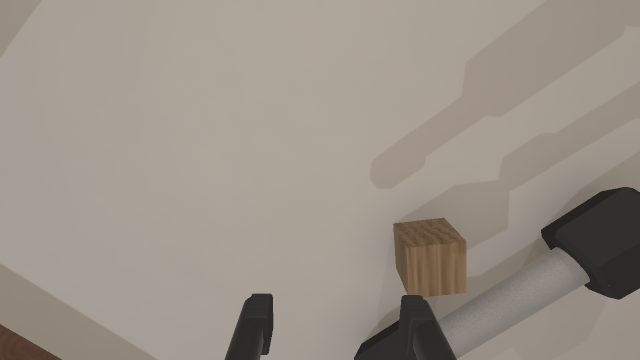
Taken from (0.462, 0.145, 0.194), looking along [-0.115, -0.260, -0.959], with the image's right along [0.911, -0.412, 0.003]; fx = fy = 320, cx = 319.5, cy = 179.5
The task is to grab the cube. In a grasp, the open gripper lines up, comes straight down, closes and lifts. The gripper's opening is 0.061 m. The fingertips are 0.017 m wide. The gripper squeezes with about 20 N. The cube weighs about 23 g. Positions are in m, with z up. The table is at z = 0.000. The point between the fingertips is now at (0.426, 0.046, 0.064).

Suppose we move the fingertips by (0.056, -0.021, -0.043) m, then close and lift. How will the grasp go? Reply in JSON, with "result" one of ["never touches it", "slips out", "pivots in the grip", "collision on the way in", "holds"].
{"result": "holds"}

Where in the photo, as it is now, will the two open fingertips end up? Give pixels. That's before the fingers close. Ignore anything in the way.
(380, 257) and (480, 259)

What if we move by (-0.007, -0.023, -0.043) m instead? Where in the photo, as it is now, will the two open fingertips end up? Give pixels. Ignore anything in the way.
(288, 296) and (385, 298)

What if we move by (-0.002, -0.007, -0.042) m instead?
(285, 274) and (384, 275)

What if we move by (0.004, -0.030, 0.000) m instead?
(306, 354) and (427, 355)

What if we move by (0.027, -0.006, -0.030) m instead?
(328, 267) and (435, 268)

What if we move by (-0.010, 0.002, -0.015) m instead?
(258, 295) and (373, 297)
